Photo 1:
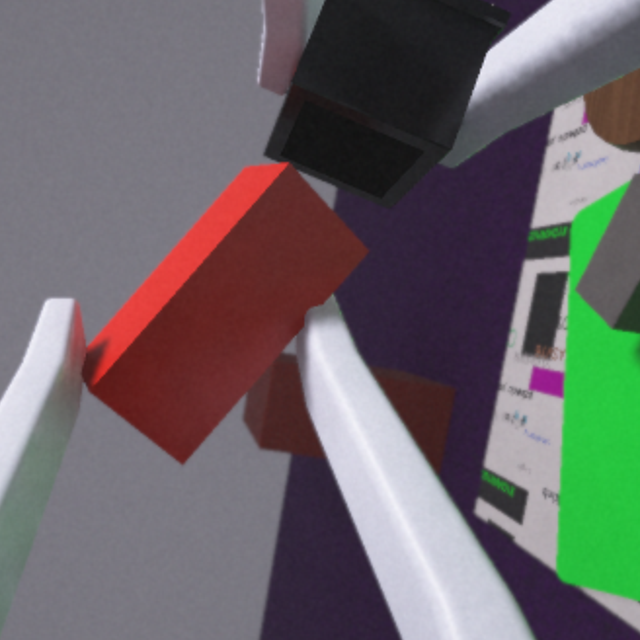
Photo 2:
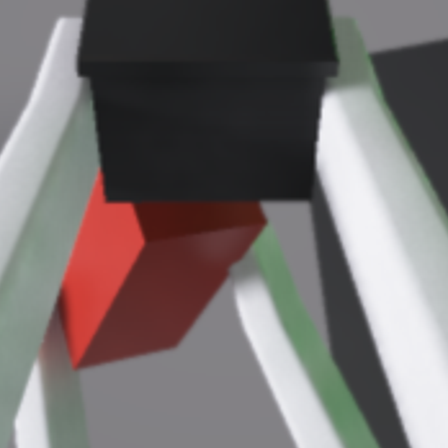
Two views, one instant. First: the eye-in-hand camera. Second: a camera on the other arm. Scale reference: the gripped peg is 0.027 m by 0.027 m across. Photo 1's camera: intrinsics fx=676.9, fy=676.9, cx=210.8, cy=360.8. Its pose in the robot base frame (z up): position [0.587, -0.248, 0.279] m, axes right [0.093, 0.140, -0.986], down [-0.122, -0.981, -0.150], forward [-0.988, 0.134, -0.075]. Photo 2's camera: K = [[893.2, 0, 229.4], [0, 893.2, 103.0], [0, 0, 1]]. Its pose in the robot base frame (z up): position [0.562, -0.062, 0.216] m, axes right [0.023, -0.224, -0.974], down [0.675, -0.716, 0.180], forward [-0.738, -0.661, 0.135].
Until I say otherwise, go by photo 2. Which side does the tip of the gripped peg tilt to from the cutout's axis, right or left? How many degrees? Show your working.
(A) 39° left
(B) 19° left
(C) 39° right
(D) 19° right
Tip at (187, 174)
50 mm back along its center line: (124, 286)
If it were straight, that would be at (190, 317)
The difference has a component of 66.9 px left
At about 4.17 px/mm, that's 66.9 / 4.17 = 16.0 mm
Its tail end leans asin(16.0 / 50) = 19° that way, so its tip points right
So: D

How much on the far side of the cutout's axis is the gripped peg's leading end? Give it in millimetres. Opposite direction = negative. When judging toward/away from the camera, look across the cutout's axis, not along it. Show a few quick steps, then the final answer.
Photo 2: tip at (187, 174), cutout at (208, 131)
Photo 1: tip at (304, 206), cutout at (346, 153)
Let g be the gap along the axis, d the offset away from photo 2's camera, and s the offset to the right in photo 2
s ≈ -4.2 mm
In photo 2 it looks 8.5 mm out along the axis: 0.72 g - 0.7 d - 0.01 s = 8.5
In photo 1 it looks 14.0 mm out along the axis: 0.88 g + 0.47 d + 0.06 s = 14.0
Solving: g = 14.6 mm, d = 3.0 mm
So: 3.0

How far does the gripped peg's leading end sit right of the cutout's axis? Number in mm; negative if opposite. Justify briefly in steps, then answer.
Tip at (187, 174), cutout at (208, 131)
Gap along the axis ≈ 14.6 mm
Pushed straight in, it lands at (185, 121)
Its miss has a component of 22.4 px left
Scale that way ≈ 5.29 px/mm
Offset = 22.4 / 5.29 = 4.2 mm
So: -4.2

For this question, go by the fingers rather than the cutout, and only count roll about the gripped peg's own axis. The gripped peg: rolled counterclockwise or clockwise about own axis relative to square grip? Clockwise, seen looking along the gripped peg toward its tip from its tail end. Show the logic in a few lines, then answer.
Across its tip, its midline runs from (124, 181) to (245, 166)
Square in the fingers, that would run from (121, 161) to (249, 186)
So it's rolled about 21° clockwise
So: Clockwise

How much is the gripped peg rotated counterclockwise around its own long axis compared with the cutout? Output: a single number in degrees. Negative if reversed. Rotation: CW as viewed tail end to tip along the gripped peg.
-21

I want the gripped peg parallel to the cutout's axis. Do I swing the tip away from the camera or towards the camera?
Away

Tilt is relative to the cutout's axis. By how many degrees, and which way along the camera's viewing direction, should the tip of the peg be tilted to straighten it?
9° away from the camera
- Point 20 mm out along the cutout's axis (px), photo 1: (316, 230)
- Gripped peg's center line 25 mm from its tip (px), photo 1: (233, 288)
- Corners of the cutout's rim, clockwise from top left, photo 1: (305, 100), (425, 151), (381, 198), (279, 155)
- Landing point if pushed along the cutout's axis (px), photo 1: (326, 151)

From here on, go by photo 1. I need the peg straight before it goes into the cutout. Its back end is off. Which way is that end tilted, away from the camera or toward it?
Away from the camera.

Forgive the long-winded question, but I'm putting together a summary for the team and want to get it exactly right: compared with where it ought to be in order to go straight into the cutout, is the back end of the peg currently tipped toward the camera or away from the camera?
Away
